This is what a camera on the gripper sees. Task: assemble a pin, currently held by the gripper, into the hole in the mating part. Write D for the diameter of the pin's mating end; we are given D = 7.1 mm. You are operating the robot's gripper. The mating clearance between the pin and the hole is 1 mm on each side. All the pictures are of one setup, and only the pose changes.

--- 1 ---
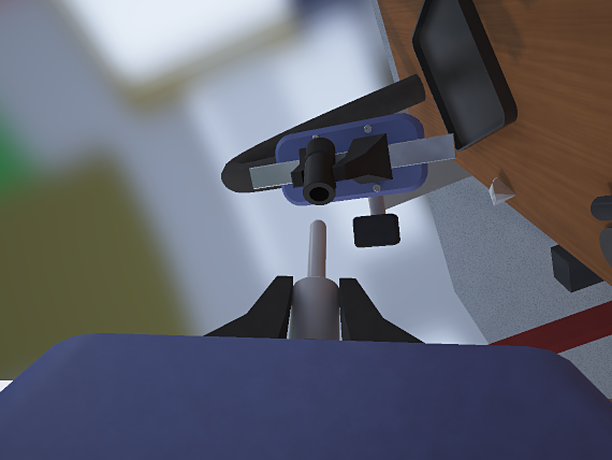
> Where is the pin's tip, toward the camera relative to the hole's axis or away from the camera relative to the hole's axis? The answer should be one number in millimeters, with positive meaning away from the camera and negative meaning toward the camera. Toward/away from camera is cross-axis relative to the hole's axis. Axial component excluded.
0.0
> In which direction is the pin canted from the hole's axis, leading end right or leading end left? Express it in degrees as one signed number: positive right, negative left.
0
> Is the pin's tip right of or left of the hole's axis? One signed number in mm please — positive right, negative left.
0.0
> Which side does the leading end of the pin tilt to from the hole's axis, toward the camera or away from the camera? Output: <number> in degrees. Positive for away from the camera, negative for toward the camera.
0
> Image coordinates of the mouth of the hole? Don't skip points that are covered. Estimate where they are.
[319, 194]
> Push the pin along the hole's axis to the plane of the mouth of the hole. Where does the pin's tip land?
[319, 194]

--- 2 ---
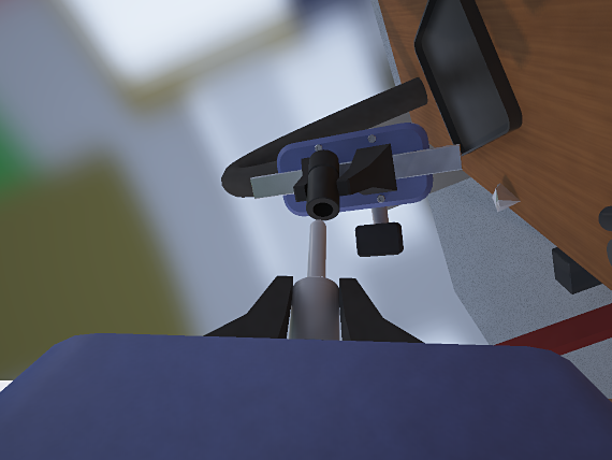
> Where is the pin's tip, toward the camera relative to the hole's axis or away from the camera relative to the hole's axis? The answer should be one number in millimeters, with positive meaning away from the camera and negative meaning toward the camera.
-1.0
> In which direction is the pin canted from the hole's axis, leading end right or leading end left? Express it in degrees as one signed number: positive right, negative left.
0
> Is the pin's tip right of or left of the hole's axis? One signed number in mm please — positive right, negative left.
-1.9
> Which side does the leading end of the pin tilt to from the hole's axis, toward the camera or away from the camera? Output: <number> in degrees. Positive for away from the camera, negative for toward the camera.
0
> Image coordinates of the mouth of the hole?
[322, 209]
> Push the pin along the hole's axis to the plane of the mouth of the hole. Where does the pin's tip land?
[318, 208]

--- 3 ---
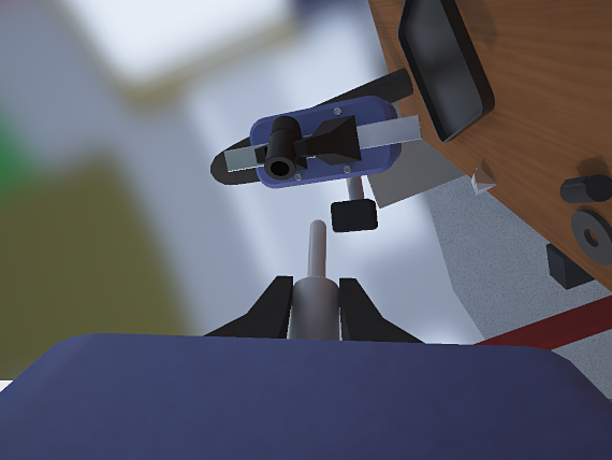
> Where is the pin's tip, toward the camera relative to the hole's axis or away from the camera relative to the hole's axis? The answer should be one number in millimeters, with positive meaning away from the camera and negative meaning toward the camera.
2.7
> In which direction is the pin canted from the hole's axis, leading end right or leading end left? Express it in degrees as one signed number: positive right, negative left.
0
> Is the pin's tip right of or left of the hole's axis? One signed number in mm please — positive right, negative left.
19.2
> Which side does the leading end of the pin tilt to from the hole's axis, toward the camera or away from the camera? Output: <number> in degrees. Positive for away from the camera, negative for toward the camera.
0
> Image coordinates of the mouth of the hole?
[280, 168]
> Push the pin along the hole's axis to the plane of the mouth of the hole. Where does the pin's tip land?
[319, 177]

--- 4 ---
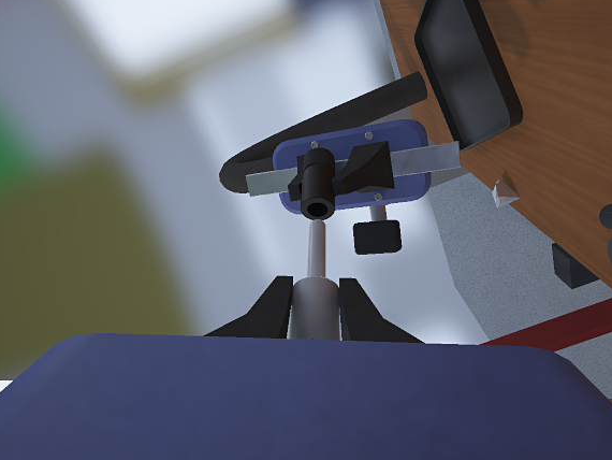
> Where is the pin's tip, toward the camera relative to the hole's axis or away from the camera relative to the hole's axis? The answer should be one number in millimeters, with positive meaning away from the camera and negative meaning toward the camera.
1.3
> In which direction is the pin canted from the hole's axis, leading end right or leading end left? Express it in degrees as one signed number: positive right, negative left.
0
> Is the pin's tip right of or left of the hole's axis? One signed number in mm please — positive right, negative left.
0.3
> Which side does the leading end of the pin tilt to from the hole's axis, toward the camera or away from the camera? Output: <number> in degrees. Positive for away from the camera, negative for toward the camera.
0
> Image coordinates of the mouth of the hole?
[317, 209]
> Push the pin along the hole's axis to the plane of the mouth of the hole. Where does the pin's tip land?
[318, 211]

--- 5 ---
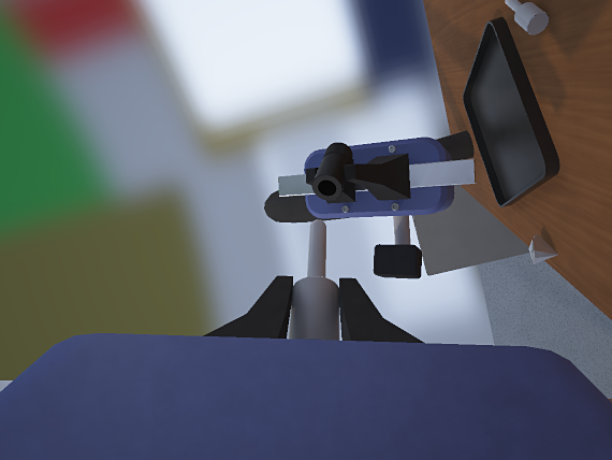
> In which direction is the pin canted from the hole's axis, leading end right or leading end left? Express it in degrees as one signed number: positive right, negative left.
-13
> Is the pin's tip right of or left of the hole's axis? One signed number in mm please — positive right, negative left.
1.4
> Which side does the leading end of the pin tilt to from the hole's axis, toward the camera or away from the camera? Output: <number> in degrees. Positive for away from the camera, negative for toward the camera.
-6
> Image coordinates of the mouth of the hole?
[327, 188]
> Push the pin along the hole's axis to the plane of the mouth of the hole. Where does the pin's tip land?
[330, 188]
